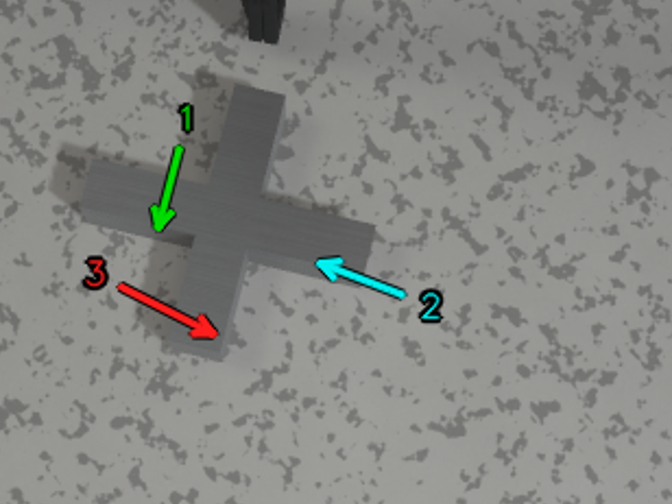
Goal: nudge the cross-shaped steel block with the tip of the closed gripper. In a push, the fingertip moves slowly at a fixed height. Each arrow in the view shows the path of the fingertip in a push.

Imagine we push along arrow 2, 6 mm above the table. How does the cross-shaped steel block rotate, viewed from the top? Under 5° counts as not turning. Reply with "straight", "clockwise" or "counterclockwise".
straight
